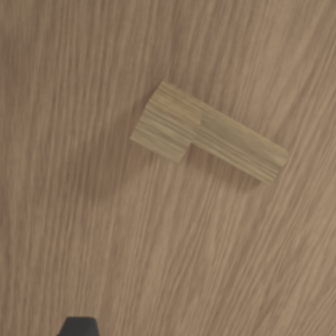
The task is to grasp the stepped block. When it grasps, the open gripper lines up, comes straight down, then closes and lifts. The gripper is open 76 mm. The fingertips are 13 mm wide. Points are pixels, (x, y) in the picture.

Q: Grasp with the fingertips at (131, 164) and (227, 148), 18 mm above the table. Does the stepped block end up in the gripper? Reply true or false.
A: false
